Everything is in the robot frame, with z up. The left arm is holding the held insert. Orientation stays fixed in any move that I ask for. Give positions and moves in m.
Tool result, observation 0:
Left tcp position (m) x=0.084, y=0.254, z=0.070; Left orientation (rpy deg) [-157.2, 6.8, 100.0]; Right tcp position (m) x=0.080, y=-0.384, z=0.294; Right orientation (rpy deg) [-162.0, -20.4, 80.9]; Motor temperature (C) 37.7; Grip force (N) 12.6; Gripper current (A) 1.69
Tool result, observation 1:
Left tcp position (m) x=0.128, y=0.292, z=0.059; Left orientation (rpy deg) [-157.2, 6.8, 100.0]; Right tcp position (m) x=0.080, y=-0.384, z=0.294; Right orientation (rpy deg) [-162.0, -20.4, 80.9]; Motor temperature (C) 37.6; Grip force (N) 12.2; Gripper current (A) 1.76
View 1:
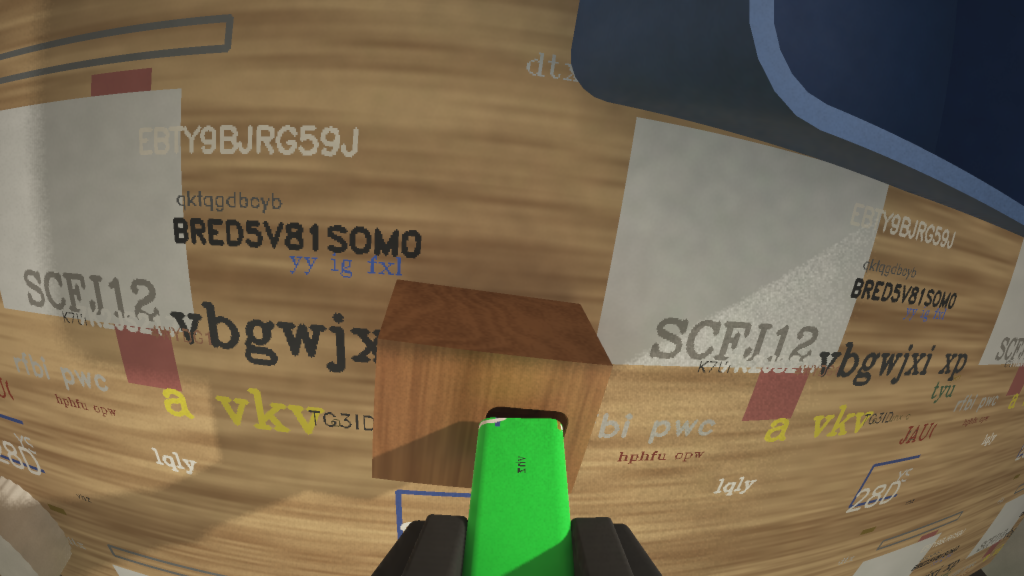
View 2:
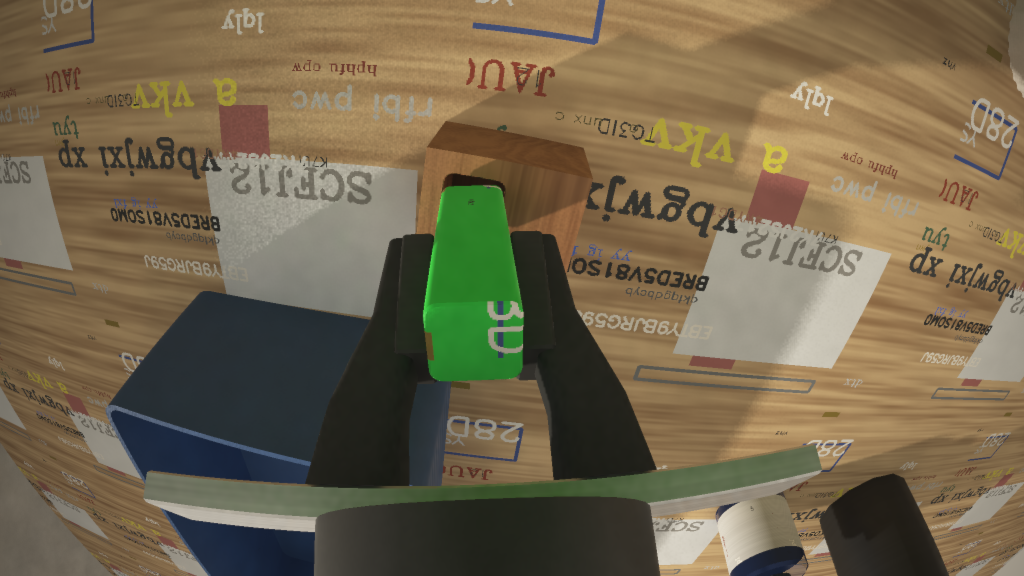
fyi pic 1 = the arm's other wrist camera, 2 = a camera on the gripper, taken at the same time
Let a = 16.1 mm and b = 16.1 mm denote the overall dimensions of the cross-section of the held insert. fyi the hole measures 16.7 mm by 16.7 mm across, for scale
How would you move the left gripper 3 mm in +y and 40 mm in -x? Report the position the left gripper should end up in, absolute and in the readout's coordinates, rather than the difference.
x=0.088, y=0.295, z=0.059
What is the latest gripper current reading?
1.76 A
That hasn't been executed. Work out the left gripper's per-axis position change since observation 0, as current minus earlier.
x=0.044, y=0.038, z=-0.011
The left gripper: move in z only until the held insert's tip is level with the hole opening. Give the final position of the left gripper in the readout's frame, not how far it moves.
x=0.128, y=0.292, z=0.056
